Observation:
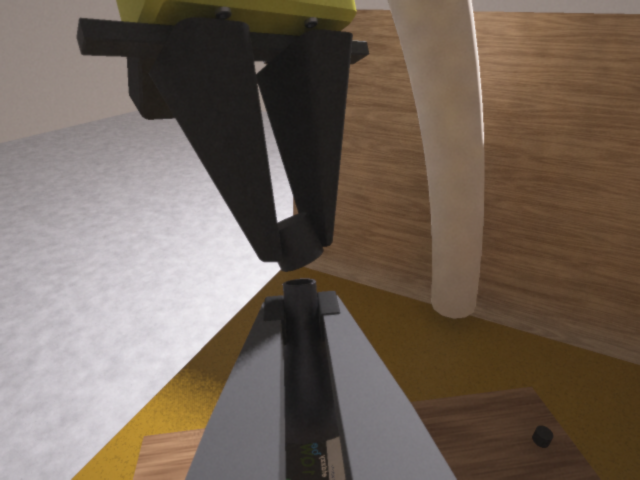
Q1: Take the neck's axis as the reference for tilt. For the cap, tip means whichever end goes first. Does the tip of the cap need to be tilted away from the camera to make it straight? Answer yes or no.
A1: no

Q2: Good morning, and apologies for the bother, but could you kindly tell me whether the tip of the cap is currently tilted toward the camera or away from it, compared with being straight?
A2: Away

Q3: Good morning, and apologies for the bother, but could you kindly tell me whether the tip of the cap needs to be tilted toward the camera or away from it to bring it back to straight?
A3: Toward

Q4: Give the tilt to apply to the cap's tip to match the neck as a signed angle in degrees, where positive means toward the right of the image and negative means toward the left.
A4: -21°

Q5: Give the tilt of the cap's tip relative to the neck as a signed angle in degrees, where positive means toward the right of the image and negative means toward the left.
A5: +21°

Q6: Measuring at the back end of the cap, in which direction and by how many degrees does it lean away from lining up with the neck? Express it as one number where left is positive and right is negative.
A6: +21°

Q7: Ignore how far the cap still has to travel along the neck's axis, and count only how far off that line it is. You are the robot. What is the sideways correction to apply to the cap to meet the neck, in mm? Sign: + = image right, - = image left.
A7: -2.0 mm

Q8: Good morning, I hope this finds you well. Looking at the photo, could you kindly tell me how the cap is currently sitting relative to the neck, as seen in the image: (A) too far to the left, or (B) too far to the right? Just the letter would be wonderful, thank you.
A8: B

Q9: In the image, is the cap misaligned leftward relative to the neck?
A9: No
